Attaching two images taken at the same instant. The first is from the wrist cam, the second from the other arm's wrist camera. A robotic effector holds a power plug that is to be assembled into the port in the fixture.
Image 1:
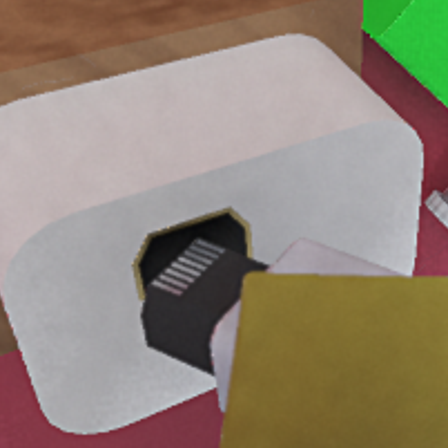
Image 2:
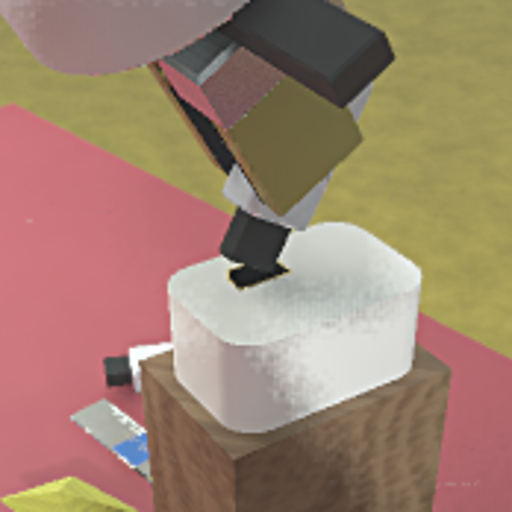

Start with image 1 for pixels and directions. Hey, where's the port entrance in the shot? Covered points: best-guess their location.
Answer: x=193, y=250
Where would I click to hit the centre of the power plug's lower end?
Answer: x=176, y=285
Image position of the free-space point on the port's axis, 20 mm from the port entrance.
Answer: x=269, y=372
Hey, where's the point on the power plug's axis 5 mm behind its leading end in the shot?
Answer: x=214, y=300
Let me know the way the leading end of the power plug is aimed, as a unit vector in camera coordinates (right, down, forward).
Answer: [-0.89, -0.30, 0.33]
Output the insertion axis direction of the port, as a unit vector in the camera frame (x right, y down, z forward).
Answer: [-0.53, -0.56, 0.64]
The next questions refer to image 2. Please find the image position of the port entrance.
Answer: x=255, y=272
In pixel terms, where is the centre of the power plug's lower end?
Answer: x=241, y=260
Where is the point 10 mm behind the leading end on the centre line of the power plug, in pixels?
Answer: x=261, y=218
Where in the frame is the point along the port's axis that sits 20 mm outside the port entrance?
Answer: x=254, y=188
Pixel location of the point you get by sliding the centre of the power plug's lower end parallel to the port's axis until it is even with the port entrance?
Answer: x=242, y=277
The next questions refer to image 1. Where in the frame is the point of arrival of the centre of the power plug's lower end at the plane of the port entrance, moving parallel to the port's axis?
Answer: x=163, y=262
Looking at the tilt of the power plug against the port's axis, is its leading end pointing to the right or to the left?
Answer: left
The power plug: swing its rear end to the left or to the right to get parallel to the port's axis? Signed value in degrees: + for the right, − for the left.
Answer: -31
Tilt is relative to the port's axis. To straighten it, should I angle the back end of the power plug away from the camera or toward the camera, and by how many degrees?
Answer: Toward the camera, 8 degrees
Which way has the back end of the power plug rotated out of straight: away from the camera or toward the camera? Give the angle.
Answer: Away from the camera, 8°
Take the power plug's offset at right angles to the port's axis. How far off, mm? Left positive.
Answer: 3.5 mm
